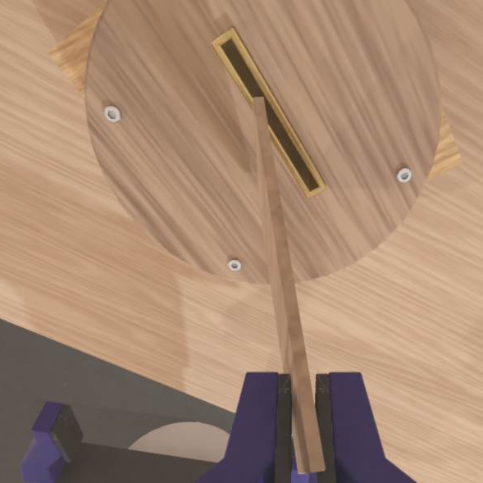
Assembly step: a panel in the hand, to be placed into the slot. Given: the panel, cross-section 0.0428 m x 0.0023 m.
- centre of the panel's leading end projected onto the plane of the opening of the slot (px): [264, 142]
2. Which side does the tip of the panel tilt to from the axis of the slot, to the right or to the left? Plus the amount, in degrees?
14.3° left
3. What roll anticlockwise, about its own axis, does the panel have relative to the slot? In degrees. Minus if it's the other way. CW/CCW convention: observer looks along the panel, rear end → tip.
-30.8
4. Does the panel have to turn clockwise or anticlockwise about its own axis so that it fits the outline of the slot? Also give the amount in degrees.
30.8° anticlockwise
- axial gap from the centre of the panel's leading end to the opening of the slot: 0.016 m
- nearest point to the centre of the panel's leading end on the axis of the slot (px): [271, 143]
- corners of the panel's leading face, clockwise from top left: [252, 96], [263, 95], [267, 210], [259, 211]
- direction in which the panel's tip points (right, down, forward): [-0.15, -0.93, 0.32]
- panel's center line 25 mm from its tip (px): [275, 254]
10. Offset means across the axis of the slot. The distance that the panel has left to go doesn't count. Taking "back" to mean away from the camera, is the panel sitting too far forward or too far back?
too far back
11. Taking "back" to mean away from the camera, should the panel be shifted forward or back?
forward
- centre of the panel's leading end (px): [261, 164]
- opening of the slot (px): [274, 123]
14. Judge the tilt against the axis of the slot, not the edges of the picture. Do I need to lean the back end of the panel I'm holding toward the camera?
Yes.
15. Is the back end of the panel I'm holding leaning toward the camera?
No.
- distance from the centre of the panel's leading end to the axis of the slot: 0.006 m
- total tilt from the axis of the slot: 32.7°
